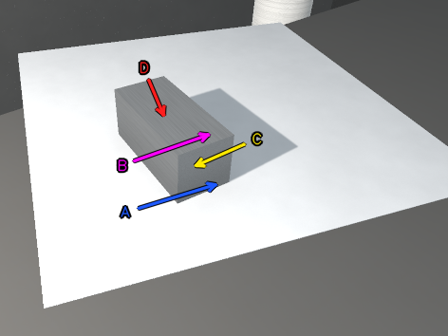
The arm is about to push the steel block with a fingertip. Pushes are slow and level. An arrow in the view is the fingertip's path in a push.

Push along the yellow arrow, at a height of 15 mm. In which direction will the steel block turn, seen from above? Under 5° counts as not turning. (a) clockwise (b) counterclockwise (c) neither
a
